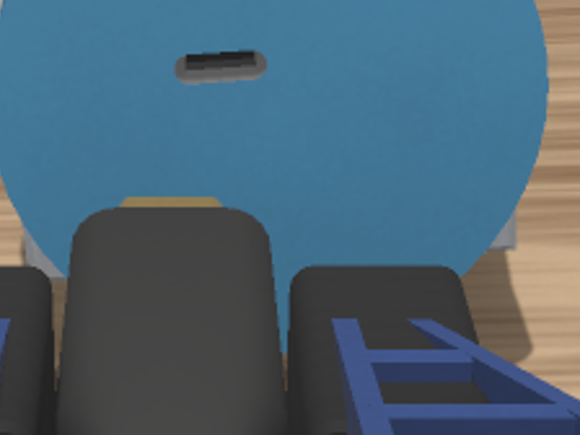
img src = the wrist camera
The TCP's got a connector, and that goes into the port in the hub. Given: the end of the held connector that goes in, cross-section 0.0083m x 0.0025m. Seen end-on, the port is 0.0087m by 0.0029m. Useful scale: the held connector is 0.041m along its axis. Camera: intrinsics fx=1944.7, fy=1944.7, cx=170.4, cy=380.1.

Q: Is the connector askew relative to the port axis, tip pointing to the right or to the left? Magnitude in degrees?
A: 0°

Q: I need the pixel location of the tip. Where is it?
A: (170, 209)

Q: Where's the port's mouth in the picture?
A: (220, 67)

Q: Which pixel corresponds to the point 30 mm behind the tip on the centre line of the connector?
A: (170, 397)

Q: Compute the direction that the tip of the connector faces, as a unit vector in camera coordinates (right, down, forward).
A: [0.00, -0.49, 0.87]

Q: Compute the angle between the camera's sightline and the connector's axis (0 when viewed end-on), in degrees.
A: 25°

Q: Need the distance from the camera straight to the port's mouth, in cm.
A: 18.4 cm

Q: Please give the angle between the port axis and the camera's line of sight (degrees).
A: 20°

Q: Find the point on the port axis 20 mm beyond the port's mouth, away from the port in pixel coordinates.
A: (225, 149)

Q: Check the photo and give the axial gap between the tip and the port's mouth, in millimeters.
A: 30.6 mm

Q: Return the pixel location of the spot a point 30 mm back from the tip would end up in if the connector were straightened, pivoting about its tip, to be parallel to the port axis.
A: (170, 395)

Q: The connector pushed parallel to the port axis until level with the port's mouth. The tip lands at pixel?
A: (170, 74)

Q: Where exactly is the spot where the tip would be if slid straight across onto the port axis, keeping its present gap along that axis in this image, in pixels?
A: (229, 201)
